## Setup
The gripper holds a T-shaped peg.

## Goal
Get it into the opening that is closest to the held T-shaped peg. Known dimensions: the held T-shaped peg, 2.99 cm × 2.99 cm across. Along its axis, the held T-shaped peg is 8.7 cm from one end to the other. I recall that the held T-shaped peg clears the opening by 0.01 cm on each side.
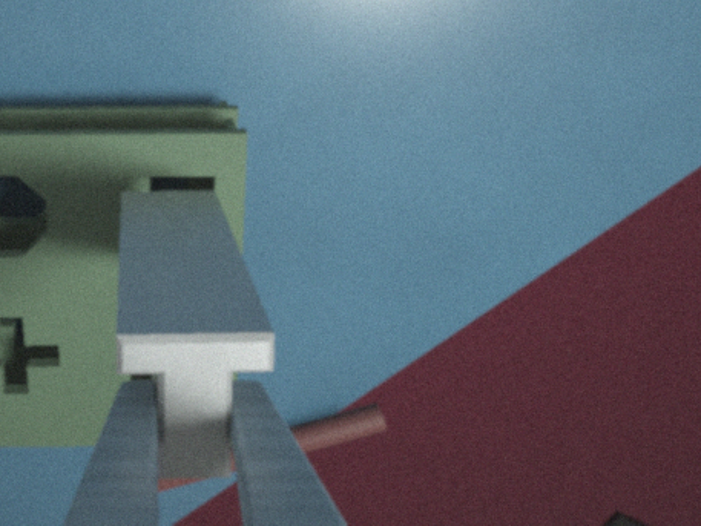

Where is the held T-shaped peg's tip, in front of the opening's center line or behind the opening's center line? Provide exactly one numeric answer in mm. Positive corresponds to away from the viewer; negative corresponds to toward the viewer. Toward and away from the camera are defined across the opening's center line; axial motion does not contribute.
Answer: -1
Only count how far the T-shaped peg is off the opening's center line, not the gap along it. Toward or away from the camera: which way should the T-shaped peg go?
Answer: Away from the camera
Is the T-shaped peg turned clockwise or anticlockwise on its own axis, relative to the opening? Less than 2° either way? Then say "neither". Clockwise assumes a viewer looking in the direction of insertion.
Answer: neither
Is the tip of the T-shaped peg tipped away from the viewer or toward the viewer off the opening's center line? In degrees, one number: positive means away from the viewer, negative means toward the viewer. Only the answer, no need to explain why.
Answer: 10.2
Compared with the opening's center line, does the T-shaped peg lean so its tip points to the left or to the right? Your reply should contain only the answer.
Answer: Left
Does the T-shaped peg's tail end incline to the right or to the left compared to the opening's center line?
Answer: Right
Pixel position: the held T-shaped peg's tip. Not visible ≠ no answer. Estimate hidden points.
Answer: x=168, y=234
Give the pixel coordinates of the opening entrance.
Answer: x=170, y=215
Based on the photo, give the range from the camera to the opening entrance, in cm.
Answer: 22.5 cm
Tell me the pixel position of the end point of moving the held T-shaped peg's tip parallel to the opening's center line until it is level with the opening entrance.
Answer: x=166, y=213
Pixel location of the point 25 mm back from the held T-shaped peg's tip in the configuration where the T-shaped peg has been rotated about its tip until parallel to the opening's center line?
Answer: x=170, y=282
